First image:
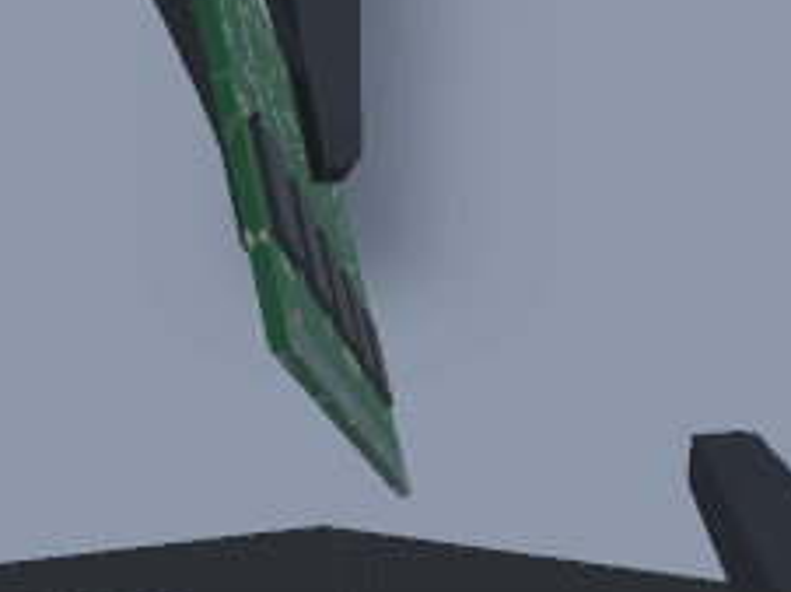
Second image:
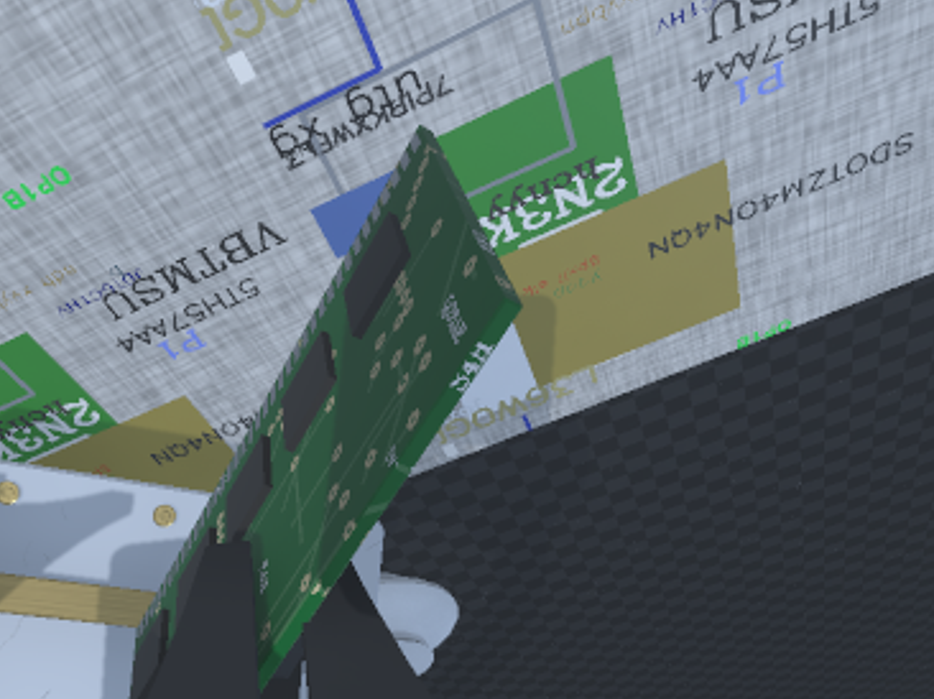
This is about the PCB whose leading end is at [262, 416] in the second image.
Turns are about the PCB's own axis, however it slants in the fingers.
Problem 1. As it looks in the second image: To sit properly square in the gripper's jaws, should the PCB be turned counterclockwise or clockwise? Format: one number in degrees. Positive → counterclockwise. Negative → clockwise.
30
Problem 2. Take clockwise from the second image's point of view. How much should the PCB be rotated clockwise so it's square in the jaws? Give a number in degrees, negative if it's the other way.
-30
